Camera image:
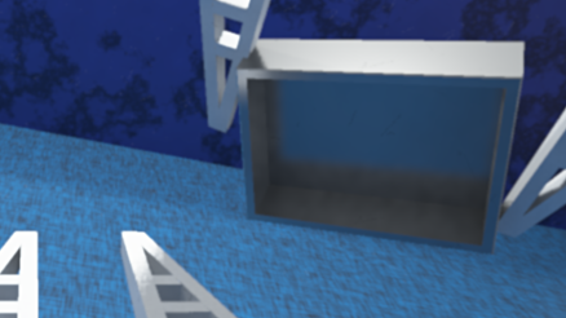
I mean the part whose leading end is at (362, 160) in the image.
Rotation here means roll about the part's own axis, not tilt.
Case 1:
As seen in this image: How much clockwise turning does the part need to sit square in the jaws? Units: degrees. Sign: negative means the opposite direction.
18
